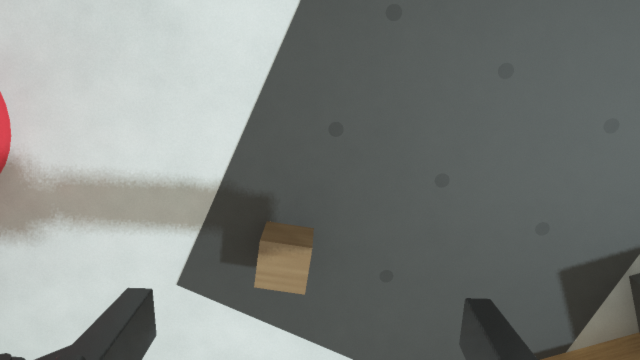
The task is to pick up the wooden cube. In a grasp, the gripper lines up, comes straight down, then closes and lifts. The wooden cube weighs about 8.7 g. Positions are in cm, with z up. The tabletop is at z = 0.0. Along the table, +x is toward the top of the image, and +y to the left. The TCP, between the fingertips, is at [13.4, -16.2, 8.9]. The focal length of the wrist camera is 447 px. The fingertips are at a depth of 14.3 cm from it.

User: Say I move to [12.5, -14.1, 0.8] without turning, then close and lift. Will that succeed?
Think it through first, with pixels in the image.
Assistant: Open fingertips: [174, 236] and [369, 241]
Their height above the table: 0.8 cm
Way in: clear.
The fingers overlap it by 1.7 cm from their tips.
Width at the pads: 2.4 cm
Once gripped, the pads press on it head-on.
Weight: about 8.7 g
Center of mass: [285, 256], 0.8 cm horizontally from the middle of where it's gripped
The pads can hold that.
Answer: Yes

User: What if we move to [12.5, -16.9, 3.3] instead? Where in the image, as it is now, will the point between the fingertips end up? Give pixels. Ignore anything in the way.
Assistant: [328, 263]

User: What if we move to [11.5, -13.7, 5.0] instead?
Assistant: [251, 303]

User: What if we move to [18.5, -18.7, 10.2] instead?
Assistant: [402, 173]

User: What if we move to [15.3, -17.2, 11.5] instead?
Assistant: [341, 312]
